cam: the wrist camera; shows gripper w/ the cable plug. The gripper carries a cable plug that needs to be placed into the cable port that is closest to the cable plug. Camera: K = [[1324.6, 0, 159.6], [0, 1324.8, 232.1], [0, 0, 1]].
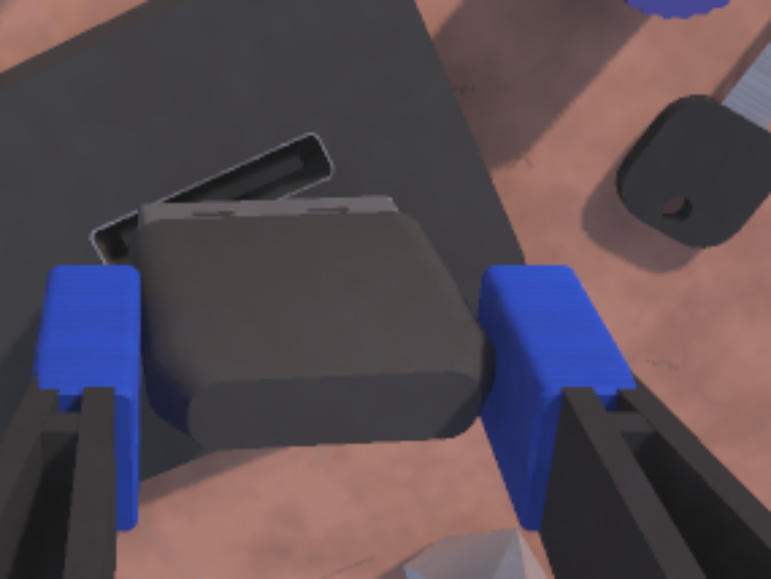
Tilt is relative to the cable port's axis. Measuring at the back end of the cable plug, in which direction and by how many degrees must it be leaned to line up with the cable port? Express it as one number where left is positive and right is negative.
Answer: +6°

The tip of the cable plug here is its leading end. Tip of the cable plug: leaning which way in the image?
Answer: Left

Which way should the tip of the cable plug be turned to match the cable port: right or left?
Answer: Right

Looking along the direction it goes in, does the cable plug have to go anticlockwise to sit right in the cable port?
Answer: Yes

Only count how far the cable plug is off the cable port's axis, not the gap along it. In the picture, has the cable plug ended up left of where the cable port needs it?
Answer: No

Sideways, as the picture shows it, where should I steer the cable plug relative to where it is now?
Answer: Further left
